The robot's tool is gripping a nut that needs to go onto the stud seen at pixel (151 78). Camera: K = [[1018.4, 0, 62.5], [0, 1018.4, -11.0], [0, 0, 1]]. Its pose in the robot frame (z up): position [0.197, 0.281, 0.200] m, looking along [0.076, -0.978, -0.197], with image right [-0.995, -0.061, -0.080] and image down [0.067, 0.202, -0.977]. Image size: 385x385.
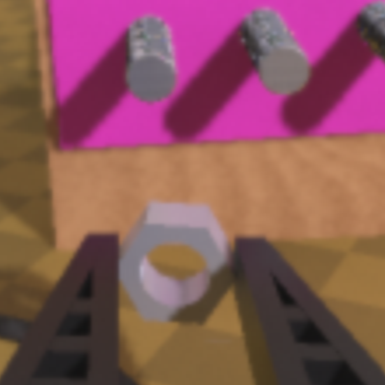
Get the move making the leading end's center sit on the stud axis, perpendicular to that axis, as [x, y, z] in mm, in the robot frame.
[1.7, 0.0, 14.6]
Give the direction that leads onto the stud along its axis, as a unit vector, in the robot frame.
[0.00, -1.00, 0.00]
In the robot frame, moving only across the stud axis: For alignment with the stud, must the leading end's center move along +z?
yes
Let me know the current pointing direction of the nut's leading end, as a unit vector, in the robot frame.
[-0.10, -1.00, 0.00]
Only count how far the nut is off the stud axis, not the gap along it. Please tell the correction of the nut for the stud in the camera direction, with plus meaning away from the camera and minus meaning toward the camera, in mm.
-14.6 mm
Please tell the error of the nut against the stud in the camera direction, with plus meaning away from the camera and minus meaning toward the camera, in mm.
+14.6 mm
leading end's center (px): [177, 249]
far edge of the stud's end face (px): [154, 102]
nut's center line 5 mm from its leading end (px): [175, 267]
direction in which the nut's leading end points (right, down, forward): [0.16, -0.21, 0.97]
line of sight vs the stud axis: 17°
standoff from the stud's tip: 27.6 mm
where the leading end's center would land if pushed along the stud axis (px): [168, 168]
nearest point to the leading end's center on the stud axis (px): [157, 142]
